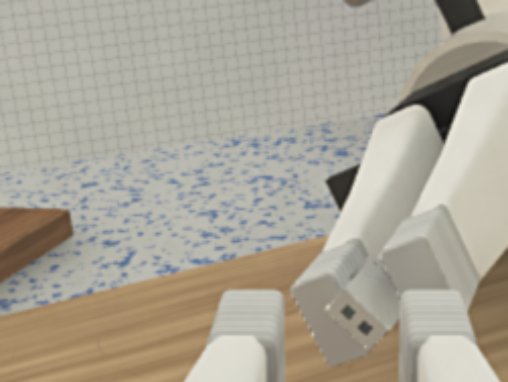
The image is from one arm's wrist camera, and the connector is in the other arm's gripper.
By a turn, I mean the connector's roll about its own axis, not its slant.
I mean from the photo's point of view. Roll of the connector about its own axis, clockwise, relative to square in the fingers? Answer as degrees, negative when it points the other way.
-24
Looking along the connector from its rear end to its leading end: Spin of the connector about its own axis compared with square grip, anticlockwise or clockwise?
clockwise
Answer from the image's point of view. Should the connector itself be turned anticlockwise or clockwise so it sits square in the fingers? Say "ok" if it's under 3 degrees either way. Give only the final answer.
clockwise
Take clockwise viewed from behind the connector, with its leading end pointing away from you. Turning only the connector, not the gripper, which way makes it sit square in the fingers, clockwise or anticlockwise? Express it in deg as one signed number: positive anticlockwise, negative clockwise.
24
